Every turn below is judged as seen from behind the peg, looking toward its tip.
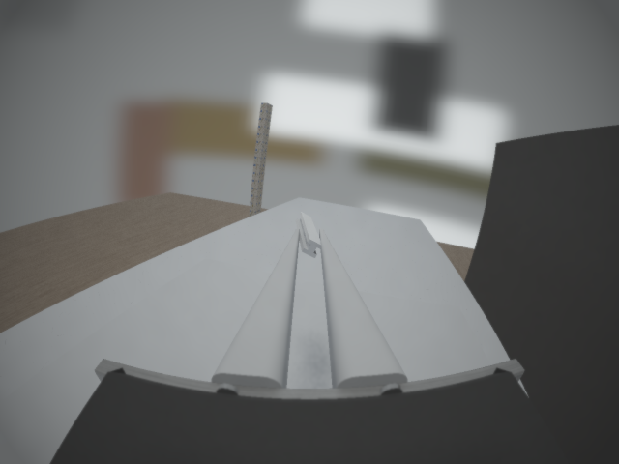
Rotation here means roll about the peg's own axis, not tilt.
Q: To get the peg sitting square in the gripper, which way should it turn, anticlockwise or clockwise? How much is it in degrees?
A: 31 degrees anticlockwise

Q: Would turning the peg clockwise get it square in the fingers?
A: no
